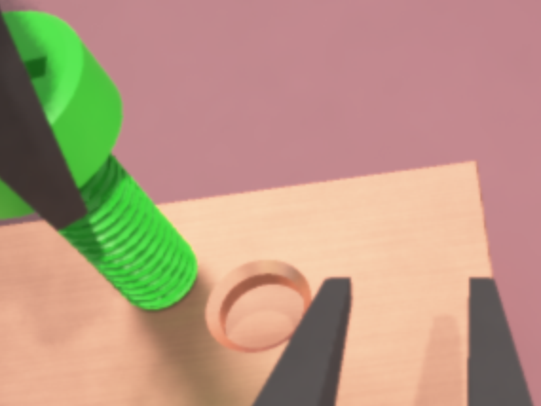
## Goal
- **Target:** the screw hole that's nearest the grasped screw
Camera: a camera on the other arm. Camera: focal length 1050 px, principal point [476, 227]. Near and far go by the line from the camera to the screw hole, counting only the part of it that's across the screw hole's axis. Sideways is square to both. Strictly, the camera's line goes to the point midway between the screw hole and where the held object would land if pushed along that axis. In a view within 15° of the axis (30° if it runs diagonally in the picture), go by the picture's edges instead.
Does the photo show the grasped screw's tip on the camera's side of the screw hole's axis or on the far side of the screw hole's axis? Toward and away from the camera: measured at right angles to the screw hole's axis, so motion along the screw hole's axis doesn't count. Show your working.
Tip at [161, 275], screw hole at [258, 304]
Gap along the axis ≈ 2.2 mm
Pushed straight in, it lands at [165, 281]
Its miss has a component of 65.9 px away from the camera
Scale that way ≈ 4.2 px/mm
Offset = 65.9 / 4.2 = 15.7 mm
=> Far side
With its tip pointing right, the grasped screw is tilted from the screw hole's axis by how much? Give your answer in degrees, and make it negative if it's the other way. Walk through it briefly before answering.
Tip at [161, 275]
30 mm back along its center line: [83, 191]
If it were straight, that would be at [103, 184]
The difference has a component of 21.3 px left
At about 6.09 px/mm, that's 21.3 / 6.09 = 3.5 mm
Its rear end leans asin(3.5 / 30) = 7° that way, so its tip points right
=> 7
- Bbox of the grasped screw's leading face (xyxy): [126, 243, 196, 308]
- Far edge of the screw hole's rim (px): [240, 274]
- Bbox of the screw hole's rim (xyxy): [216, 268, 301, 343]
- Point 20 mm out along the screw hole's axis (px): [230, 248]
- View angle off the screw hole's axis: 34 degrees
